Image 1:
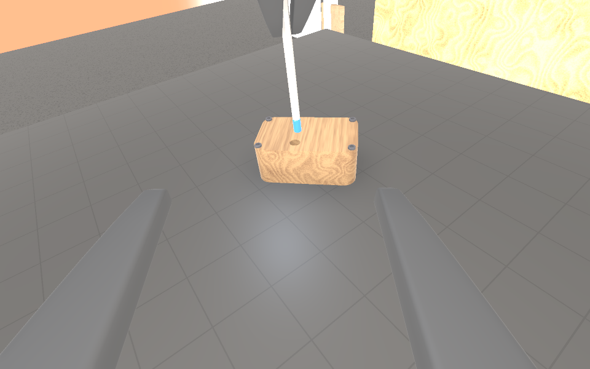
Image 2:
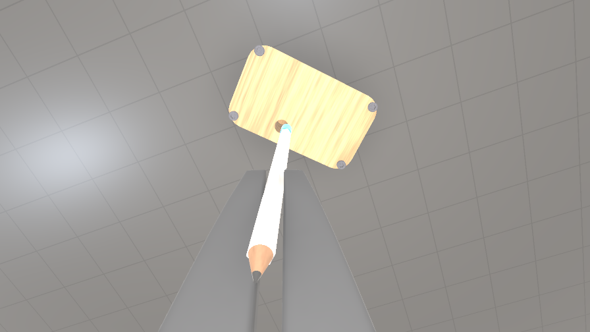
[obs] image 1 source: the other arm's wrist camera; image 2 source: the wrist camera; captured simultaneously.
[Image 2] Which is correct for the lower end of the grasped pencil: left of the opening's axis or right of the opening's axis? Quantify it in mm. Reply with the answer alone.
Right, 3.9 mm
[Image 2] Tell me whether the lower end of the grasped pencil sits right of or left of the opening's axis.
Right
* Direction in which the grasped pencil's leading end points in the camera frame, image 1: [0.10, 0.69, 0.72]
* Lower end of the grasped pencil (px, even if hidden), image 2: (286, 128)
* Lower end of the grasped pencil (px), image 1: (297, 131)
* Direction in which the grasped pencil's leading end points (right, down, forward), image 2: [0.02, -0.36, 0.93]
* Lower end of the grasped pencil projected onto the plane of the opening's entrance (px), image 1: (298, 141)
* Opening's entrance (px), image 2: (281, 126)
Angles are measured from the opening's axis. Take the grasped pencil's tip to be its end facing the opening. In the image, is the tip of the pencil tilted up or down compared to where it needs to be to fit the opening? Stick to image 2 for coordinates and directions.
up
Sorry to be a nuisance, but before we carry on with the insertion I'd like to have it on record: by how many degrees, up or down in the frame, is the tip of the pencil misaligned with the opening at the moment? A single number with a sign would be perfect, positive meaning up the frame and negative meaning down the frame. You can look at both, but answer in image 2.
+3°
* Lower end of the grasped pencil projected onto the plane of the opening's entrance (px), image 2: (286, 125)
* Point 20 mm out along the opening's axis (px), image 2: (280, 131)
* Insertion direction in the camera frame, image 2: [-0.01, -0.31, 0.95]
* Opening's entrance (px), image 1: (294, 142)
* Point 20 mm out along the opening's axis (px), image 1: (293, 123)
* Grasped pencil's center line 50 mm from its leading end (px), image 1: (292, 80)
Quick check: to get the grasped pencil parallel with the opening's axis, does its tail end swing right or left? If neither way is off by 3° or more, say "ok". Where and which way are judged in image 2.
ok
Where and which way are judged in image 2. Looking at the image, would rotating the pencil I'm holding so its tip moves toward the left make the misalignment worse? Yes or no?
No
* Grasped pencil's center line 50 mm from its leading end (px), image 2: (281, 151)
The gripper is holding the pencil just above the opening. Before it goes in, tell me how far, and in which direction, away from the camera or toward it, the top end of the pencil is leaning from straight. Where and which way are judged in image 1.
3 degrees, toward the camera
